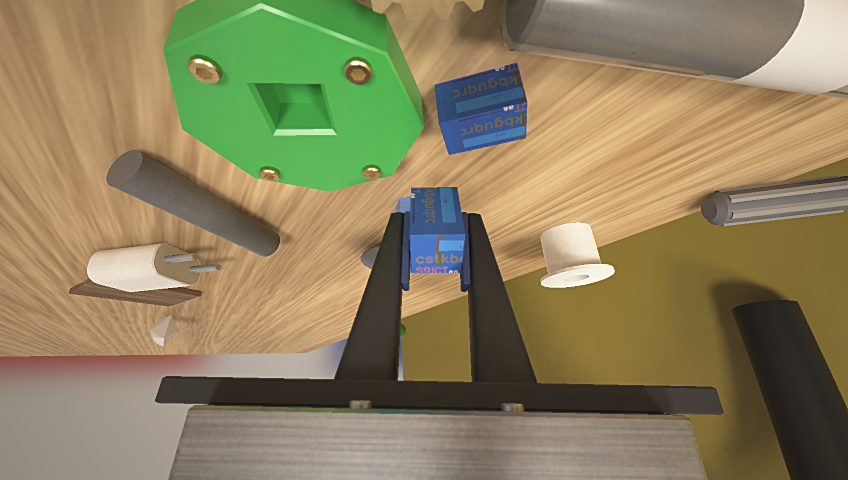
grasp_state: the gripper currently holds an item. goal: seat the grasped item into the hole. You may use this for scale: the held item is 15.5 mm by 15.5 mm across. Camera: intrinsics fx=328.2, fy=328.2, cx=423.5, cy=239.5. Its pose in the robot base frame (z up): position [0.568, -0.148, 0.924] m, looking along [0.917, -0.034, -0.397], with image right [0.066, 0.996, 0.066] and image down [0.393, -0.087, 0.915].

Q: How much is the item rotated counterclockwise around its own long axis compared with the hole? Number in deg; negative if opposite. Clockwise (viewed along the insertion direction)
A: 3

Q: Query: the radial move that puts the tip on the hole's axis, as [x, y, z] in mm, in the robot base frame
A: [-34.9, -35.3, 0.0]

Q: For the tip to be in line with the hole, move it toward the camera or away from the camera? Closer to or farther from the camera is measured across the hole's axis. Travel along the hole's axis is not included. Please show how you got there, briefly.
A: Tip at [433, 205], hole at [296, 111]
Gap along the axis ≈ 13.6 mm
Pushed straight in, it lands at [430, 173]
Its miss has a component of 55.8 px away from the camera
Scale that way ≈ 2.06 px/mm
Offset = 55.8 / 2.06 = 27.1 mm
Final answer: toward

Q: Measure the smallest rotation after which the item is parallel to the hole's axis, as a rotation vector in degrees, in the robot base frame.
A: [-1, 26, 0]

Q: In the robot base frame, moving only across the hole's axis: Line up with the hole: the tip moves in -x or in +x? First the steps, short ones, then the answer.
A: Move right ≈ -41.5 mm, along [0.20, 0.98, 0.00]
Move away from the camera ≈ -27.1 mm, along [0.98, -0.20, 0.00]
x: -41.5 × 0.2 + -27.1 × 0.98 = -34.9 mm
Final answer: -x

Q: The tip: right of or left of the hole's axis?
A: right

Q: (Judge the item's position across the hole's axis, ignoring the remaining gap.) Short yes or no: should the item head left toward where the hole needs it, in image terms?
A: Yes

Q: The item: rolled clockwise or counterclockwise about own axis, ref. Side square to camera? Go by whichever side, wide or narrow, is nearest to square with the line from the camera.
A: clockwise

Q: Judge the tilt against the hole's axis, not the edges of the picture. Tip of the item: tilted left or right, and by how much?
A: Right by 6°

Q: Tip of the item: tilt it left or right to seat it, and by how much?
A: Left by 6°

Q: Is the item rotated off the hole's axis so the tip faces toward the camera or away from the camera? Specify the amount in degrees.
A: away, 25 degrees
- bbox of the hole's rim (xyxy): [253, 87, 332, 132]
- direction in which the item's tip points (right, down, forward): [-0.01, -0.65, 0.76]
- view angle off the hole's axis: 47 degrees
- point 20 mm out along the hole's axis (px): [289, 172]
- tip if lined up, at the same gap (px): [291, 151]
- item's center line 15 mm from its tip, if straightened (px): [437, 245]
